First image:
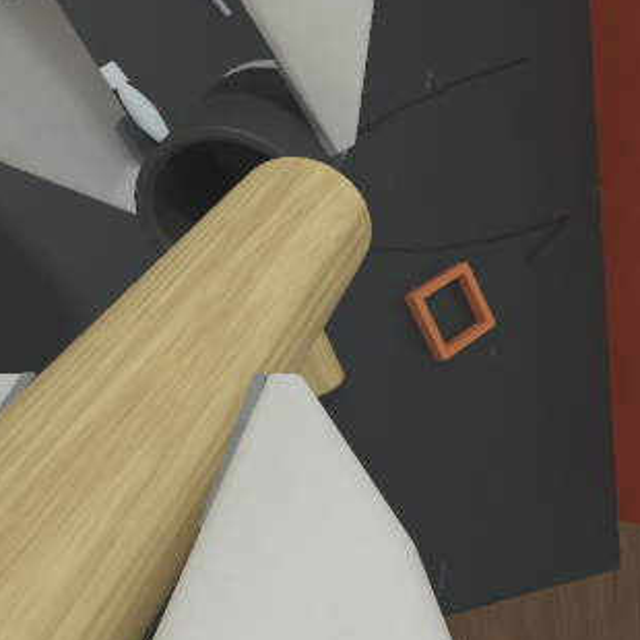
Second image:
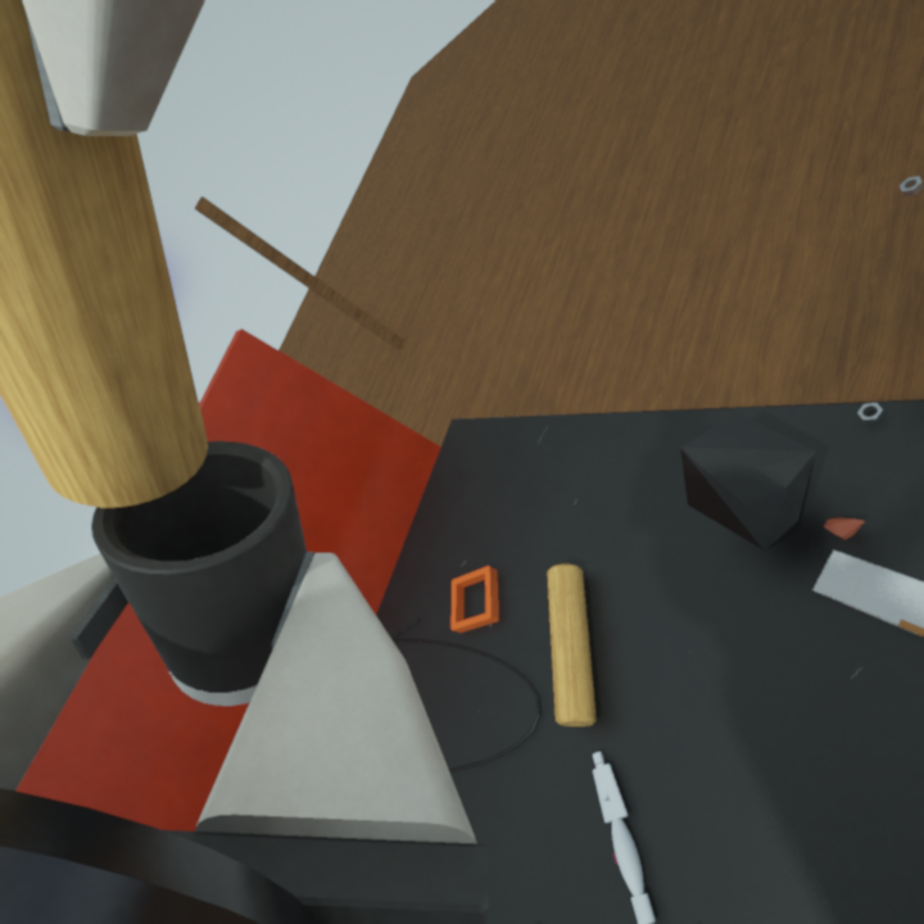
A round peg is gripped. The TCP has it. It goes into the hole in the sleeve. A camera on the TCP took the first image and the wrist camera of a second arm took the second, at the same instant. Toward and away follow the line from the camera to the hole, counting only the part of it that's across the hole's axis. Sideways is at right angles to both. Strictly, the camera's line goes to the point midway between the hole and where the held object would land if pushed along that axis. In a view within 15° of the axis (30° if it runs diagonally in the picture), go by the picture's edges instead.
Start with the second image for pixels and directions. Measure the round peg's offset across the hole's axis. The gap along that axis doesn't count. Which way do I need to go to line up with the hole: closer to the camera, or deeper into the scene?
Closer to the camera.

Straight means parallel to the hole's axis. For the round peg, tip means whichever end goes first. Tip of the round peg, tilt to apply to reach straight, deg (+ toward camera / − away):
7°

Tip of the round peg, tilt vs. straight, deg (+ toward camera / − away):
-7°

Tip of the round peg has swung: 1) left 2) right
1

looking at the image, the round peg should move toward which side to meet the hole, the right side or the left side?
the right side

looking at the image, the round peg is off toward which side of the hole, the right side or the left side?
the left side

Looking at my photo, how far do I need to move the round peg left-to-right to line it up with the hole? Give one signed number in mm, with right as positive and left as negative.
+7 mm
